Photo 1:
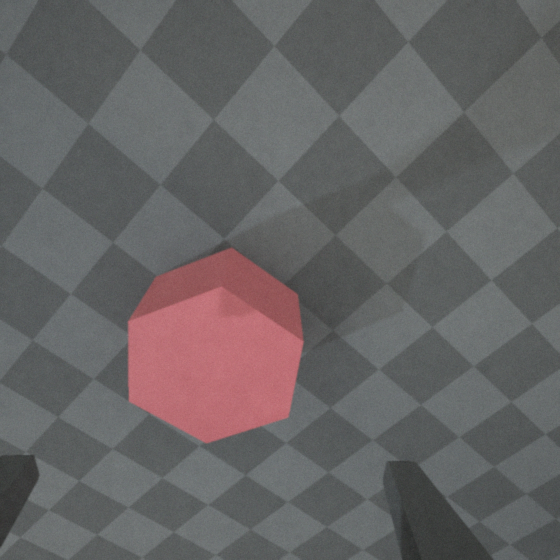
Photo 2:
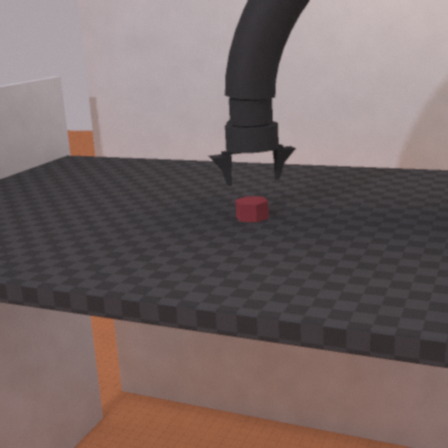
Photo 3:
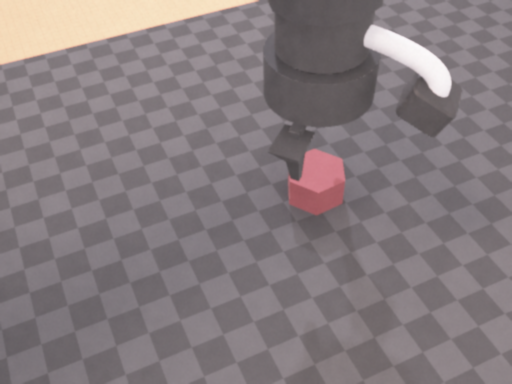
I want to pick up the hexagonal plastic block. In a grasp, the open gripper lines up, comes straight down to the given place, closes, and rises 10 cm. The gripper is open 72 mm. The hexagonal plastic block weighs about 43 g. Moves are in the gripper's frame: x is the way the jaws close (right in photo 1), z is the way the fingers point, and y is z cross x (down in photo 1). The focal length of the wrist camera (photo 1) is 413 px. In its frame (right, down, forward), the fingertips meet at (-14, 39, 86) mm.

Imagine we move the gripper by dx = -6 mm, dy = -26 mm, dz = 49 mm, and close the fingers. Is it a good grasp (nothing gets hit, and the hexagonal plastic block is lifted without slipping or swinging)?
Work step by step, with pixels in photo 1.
Open fingertips: (85, 257) and (335, 265)
Their height above the table: 7 mm
Way in: clear.
The fingers overlap it by 20 mm from their tips.
They meet a corner or a slope.
That's too steep for friction to hold.
Answer: No.

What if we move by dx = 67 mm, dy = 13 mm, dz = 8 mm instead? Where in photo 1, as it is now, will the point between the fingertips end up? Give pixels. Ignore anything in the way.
(495, 483)

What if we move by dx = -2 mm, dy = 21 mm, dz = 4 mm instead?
(210, 518)
